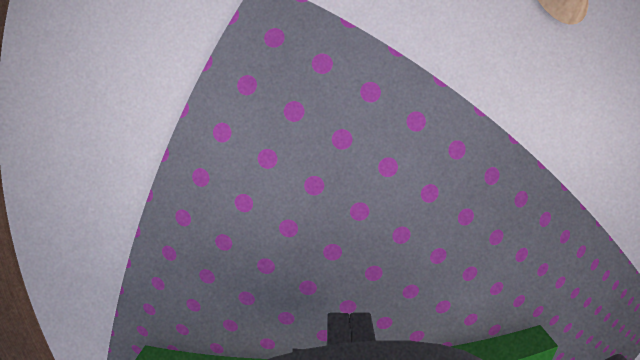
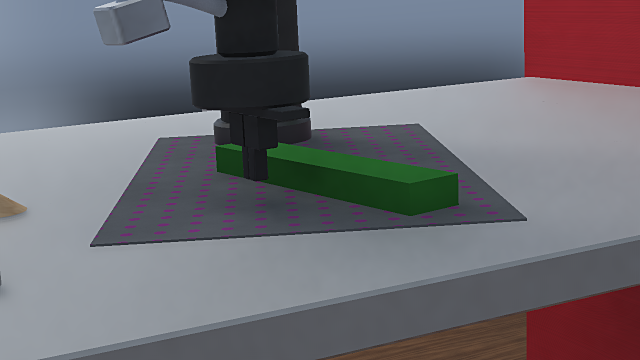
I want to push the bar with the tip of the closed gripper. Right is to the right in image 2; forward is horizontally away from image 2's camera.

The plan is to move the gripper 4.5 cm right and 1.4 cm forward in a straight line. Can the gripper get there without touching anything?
No.
